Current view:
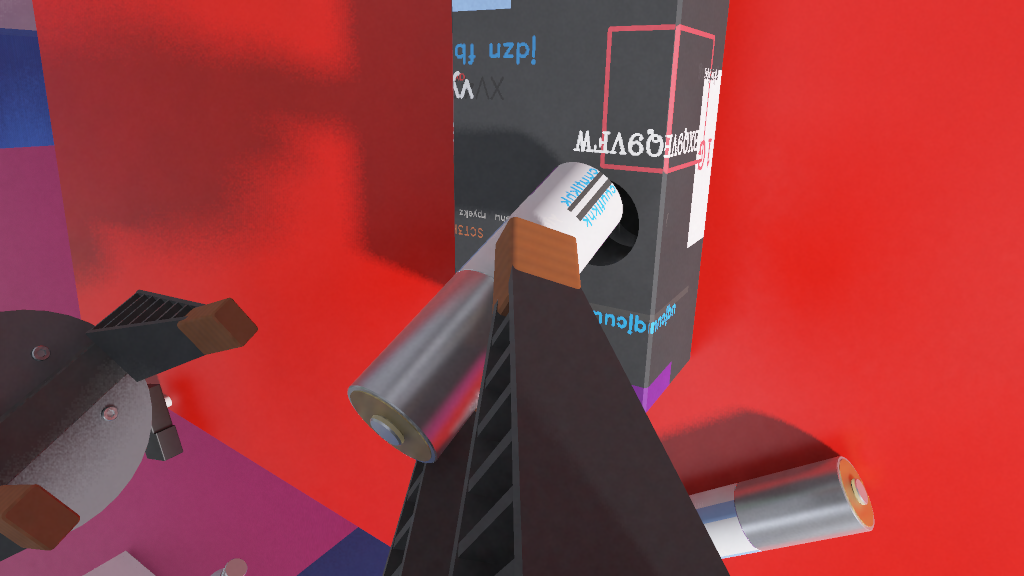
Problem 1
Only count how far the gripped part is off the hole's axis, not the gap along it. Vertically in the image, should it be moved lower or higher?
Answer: Lower
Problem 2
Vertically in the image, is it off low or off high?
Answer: High
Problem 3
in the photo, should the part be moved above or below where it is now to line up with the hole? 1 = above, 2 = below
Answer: 2
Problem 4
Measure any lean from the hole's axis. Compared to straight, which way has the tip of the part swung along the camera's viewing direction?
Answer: Toward the camera
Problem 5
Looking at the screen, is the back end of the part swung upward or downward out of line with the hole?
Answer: downward
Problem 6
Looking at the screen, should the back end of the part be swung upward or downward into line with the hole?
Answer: upward
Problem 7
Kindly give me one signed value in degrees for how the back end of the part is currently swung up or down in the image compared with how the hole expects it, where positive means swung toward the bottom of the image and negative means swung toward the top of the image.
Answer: +22.2°
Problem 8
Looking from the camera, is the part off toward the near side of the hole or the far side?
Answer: Near side
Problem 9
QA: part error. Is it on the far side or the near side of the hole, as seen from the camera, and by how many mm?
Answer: Near side, 2.9 mm
